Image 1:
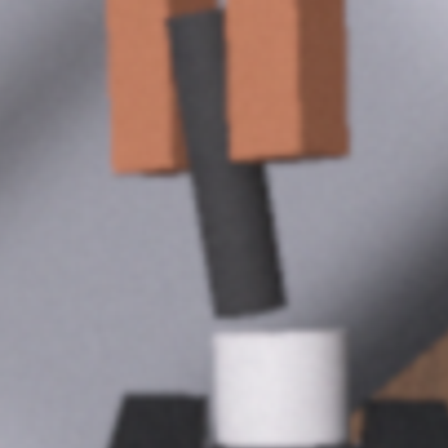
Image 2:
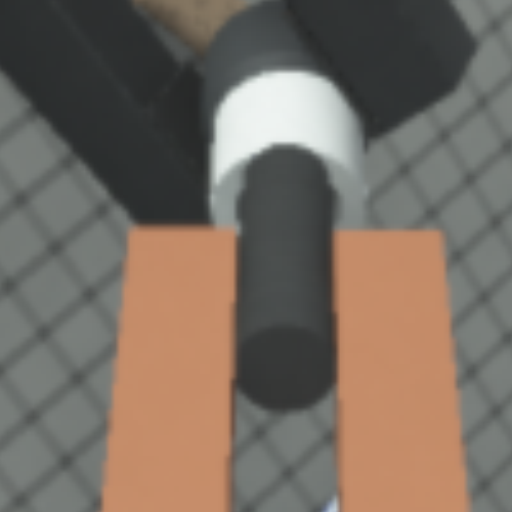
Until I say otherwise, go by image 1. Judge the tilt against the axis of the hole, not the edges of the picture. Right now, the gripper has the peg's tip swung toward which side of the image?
Right

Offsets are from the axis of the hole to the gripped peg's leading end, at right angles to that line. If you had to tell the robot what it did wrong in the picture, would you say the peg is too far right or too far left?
I'd say it's too far left.

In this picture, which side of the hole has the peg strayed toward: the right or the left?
It has strayed toward the left.

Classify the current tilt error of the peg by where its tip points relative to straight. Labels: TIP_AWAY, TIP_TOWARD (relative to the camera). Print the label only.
TIP_AWAY

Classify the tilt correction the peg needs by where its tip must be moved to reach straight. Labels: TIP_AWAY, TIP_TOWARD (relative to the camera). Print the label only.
TIP_TOWARD

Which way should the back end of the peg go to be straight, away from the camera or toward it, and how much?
Away from the camera, 9.6 degrees.

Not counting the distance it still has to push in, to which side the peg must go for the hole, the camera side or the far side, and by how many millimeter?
To the far side, 4.6 mm.
